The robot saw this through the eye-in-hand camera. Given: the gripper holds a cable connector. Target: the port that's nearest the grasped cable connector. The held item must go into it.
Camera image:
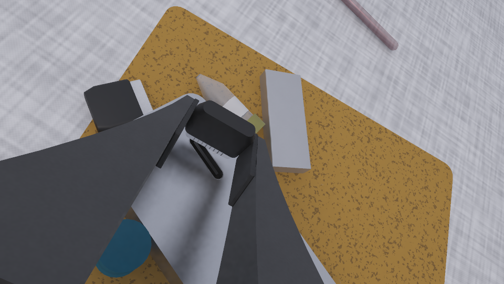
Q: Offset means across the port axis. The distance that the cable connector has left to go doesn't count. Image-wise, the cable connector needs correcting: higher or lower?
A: Lower
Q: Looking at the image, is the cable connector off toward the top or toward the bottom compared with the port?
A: It's off toward the top of the image.
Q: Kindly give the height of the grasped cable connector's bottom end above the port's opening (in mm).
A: 9.1
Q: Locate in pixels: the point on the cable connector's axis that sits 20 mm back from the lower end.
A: (221, 128)
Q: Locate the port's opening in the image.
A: (206, 157)
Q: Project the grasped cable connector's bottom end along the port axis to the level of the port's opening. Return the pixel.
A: (204, 150)
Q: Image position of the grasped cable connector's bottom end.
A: (208, 144)
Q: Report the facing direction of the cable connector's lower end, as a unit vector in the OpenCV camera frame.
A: [-0.38, 0.35, 0.86]
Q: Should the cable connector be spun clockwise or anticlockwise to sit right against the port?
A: clockwise
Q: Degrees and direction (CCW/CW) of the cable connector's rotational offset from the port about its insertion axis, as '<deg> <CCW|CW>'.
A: 28 CCW
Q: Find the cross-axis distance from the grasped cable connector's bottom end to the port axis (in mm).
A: 4.0
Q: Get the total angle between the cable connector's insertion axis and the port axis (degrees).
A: 0
